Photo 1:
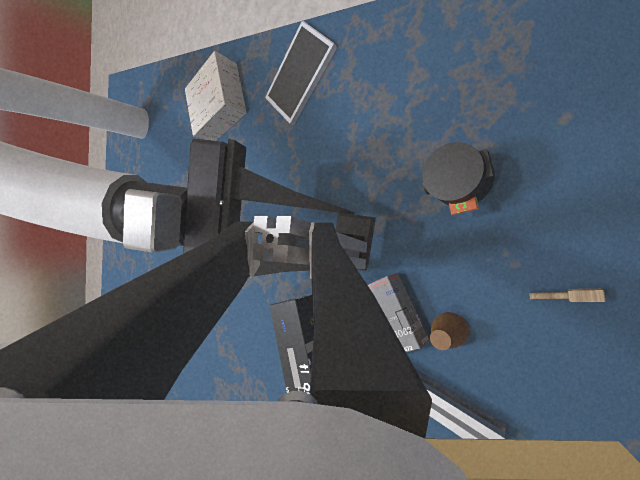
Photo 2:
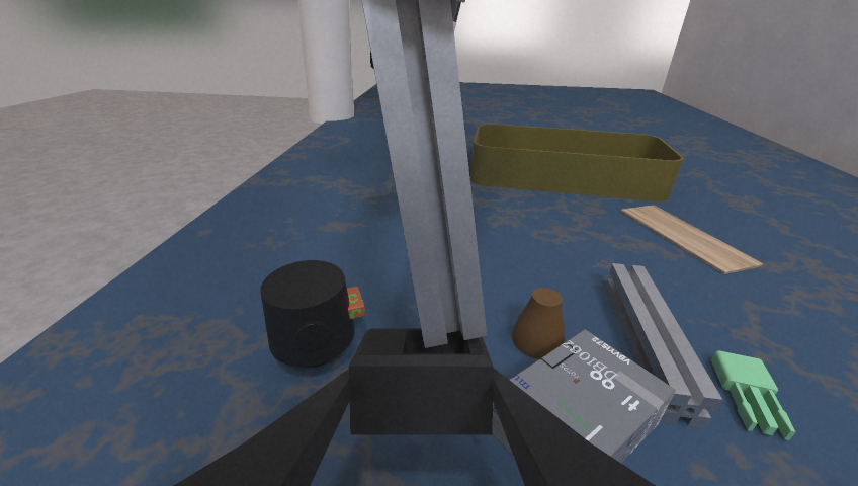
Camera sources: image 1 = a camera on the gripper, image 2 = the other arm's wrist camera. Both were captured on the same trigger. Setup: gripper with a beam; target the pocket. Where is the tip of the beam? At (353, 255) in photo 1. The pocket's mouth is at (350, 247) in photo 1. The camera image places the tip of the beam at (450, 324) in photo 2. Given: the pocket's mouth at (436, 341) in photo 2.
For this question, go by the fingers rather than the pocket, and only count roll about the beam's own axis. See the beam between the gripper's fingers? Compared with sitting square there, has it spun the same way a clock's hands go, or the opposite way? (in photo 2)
It has spun the same way as a clock's hands, by 5°.

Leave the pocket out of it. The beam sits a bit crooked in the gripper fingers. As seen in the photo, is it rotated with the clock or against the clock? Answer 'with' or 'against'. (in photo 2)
with

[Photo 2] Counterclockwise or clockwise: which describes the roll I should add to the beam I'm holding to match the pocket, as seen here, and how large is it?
Clockwise, 6°.

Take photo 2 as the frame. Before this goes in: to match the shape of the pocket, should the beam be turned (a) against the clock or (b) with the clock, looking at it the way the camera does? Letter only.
b

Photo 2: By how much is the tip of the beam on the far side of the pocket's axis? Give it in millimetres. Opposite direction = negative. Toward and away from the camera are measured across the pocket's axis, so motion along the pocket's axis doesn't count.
4

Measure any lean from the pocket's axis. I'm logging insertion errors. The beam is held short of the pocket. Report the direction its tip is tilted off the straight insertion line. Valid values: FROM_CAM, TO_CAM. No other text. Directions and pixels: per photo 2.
FROM_CAM

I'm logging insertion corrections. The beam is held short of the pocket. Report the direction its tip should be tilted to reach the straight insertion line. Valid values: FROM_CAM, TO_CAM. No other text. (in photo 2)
TO_CAM

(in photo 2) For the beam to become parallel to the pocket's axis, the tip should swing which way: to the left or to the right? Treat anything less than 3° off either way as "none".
Left

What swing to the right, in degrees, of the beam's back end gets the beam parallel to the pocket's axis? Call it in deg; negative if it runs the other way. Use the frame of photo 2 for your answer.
8
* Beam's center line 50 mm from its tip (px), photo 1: (324, 249)
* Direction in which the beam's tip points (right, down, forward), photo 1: [0.45, 0.10, 0.89]
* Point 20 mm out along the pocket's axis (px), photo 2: (436, 281)
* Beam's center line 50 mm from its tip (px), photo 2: (429, 179)
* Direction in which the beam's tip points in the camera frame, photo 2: [0.14, 0.92, 0.36]
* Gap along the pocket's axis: 4 mm
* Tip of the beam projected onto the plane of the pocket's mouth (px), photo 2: (450, 336)
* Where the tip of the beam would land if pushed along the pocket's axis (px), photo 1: (354, 254)
